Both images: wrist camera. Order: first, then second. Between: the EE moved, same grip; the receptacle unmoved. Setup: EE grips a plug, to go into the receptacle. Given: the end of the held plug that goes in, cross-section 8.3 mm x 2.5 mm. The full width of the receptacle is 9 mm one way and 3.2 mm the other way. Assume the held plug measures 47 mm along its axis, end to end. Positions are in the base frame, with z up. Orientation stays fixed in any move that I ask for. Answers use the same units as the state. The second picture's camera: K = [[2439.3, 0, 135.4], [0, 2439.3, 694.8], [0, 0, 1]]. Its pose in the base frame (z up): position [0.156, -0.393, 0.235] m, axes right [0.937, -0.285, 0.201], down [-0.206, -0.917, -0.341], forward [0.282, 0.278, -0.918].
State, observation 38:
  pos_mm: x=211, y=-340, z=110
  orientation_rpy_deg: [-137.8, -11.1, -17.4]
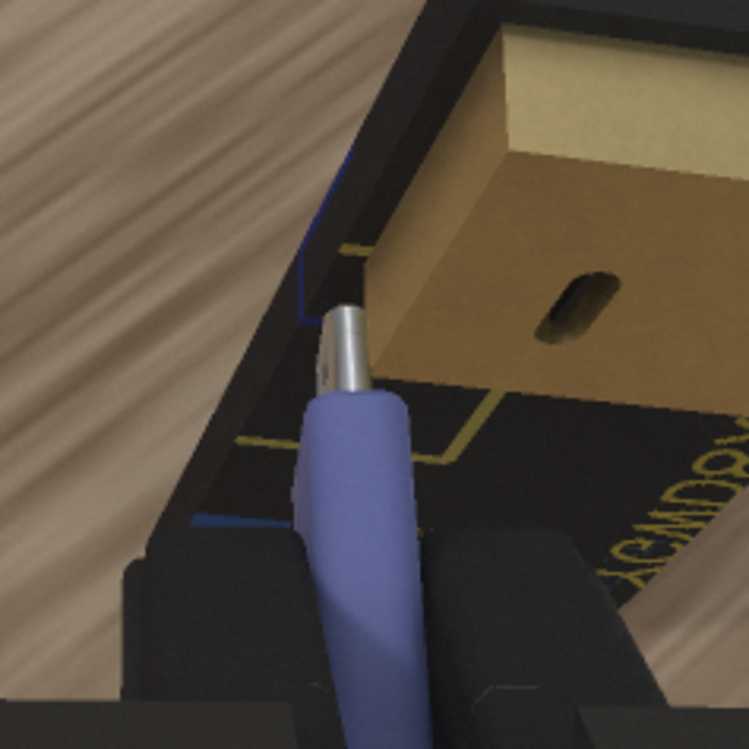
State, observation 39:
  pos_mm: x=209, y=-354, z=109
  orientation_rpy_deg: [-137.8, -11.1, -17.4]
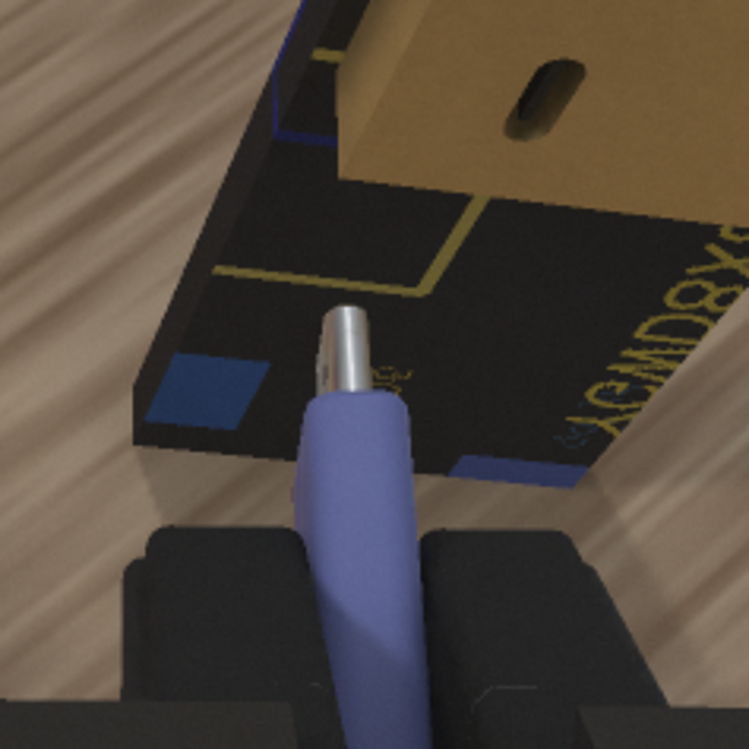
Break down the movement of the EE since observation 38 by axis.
x=-2, y=-14, z=-1
